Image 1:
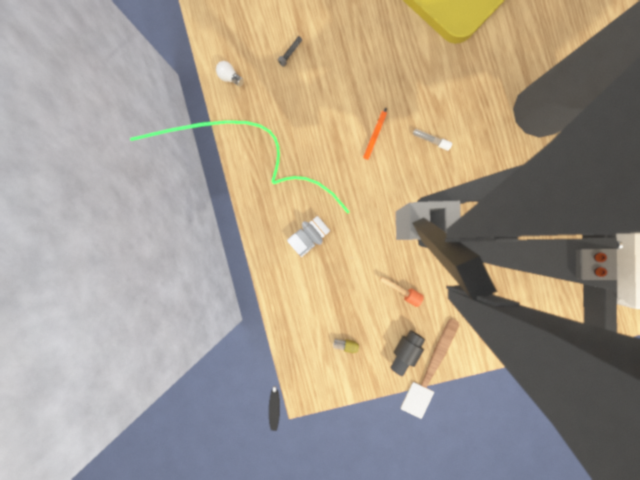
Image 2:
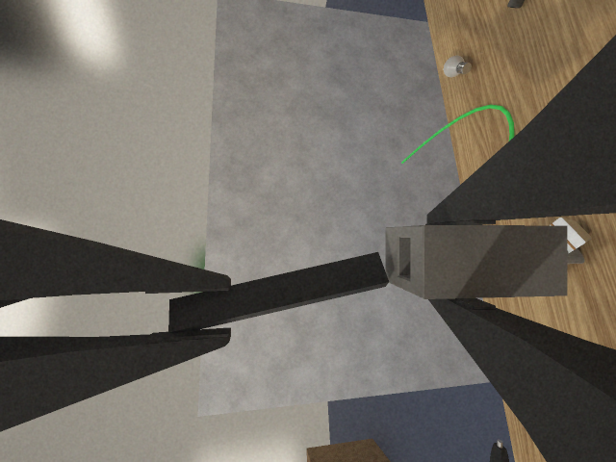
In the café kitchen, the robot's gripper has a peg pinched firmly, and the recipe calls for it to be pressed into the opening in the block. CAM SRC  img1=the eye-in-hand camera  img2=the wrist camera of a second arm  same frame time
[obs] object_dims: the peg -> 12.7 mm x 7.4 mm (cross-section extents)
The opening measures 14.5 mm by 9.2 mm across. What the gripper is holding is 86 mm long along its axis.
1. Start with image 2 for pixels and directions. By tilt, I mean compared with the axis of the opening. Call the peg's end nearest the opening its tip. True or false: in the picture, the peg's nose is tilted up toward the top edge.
True

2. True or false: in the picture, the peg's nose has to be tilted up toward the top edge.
False

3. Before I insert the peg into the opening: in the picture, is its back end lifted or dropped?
Dropped

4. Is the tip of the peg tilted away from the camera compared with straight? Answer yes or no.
no

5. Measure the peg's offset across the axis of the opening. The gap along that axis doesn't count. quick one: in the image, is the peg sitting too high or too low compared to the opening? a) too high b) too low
b

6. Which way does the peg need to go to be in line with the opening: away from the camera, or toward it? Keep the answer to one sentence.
It needs to go toward the camera.

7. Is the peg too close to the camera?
No.

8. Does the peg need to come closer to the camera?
Yes.
